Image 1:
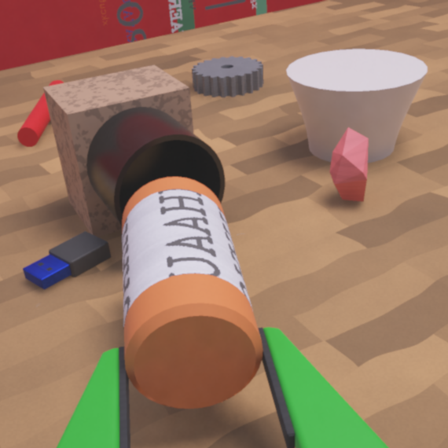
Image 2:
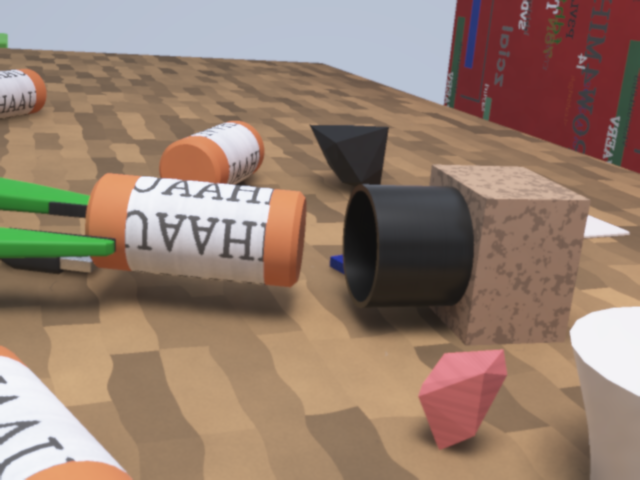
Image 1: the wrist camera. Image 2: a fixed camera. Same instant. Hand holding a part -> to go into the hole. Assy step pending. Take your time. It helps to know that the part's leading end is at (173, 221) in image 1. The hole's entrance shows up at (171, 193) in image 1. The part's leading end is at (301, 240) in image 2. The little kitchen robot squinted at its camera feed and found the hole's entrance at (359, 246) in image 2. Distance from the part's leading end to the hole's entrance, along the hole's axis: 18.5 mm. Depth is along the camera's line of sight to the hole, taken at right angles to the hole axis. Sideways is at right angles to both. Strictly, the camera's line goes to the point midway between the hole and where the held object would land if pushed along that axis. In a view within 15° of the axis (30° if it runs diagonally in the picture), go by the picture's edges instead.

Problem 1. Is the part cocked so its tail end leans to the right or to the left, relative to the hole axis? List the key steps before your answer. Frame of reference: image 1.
Leading end at (173, 221)
50 mm back along its center line: (187, 313)
If it were straight, that would be at (246, 299)
The difference has a component of 50.9 px to the left
At about 3.83 px/mm, that's 50.9 / 3.83 = 13.3 mm
Its tail end leans asin(13.3 / 50) = 15° that way, so its leading end points to the right
Final answer: Left
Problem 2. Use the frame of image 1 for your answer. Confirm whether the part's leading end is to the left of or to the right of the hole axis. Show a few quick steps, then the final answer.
Leading end at (173, 221), hole at (171, 193)
Gap along the axis ≈ 18.5 mm
Pushed straight in, it lands at (152, 198)
Its miss has a component of 17.6 px to the left
Scale that way ≈ 2.9 px/mm
Offset = 17.6 / 2.9 = 6.1 mm
Final answer: Left
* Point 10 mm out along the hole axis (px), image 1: (183, 204)
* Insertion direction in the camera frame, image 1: [-0.44, -0.51, 0.74]
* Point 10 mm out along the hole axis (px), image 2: (330, 246)
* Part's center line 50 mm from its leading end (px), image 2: (156, 225)
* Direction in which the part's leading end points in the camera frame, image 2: [0.99, 0.10, -0.05]
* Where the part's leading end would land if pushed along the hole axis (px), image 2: (353, 240)
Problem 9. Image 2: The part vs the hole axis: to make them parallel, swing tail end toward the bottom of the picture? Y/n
Yes
